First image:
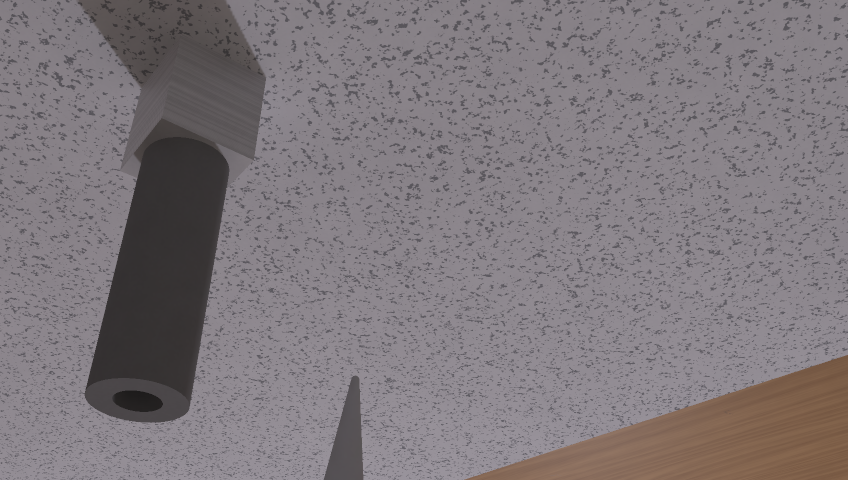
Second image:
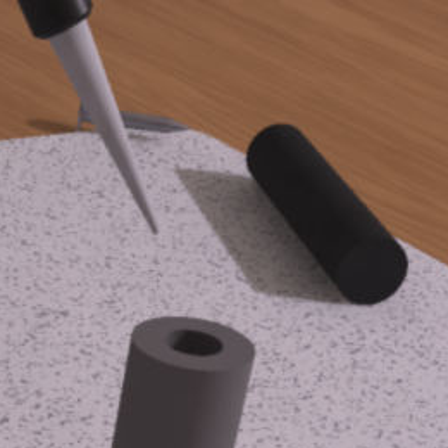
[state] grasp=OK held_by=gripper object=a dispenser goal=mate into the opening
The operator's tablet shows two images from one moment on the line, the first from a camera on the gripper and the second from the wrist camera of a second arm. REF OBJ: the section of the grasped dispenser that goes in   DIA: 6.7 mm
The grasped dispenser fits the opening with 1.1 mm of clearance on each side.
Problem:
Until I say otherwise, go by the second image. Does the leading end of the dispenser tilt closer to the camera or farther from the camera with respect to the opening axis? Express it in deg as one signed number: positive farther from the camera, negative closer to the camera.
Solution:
-3
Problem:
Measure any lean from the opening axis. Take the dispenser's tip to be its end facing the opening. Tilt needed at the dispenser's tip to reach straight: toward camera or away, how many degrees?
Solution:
Away, 3°
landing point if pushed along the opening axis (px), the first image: [355, 376]
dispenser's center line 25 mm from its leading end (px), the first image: [345, 465]
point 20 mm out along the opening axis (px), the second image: [219, 212]
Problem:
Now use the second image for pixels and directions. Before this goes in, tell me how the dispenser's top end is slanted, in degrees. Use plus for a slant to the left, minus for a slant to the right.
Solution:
+33°
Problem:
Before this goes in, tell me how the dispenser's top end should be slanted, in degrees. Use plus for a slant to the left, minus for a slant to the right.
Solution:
-33°
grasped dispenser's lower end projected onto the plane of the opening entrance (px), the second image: [156, 235]
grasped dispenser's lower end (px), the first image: [355, 379]
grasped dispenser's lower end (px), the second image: [157, 232]
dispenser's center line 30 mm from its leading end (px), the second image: [82, 64]
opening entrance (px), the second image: [193, 342]
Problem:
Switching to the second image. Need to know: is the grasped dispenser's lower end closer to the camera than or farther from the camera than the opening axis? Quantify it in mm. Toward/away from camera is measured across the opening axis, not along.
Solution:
farther, 40.4 mm
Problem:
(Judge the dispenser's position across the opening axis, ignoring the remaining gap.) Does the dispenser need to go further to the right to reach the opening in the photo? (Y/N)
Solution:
Y
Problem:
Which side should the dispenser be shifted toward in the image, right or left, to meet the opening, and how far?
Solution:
Right, 8.7 mm
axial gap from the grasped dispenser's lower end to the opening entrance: 0.5 mm
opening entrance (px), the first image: [137, 401]
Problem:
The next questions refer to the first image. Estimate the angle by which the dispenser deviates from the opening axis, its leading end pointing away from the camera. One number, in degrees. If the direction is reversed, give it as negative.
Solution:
33
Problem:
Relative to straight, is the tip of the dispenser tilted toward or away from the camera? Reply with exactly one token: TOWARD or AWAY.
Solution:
AWAY
